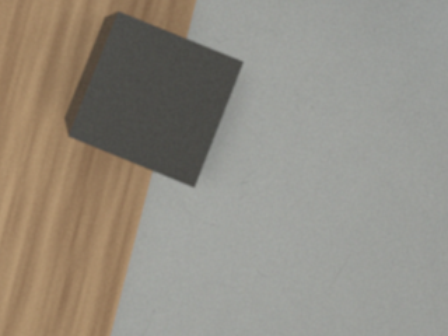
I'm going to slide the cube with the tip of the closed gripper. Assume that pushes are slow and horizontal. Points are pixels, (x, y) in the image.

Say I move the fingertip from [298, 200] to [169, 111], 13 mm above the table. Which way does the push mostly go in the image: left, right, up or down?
left

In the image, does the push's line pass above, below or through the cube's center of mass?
Through it

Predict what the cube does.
It slides along with almost no turn.
